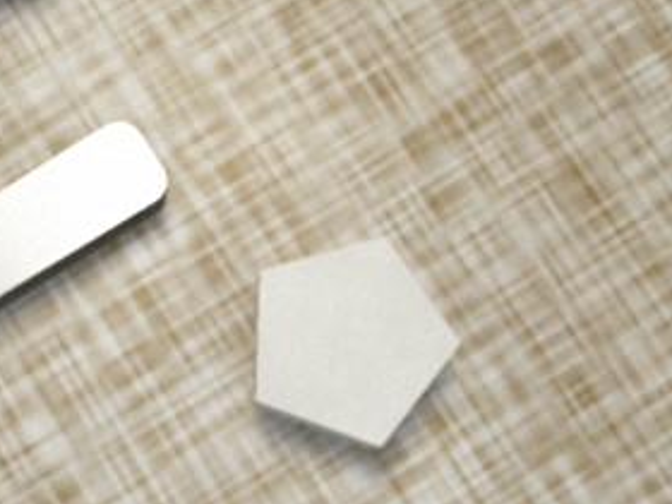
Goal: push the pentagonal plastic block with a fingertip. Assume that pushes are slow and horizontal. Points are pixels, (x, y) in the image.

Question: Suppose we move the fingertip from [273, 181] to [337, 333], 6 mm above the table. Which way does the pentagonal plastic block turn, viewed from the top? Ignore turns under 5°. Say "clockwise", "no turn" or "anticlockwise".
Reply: no turn
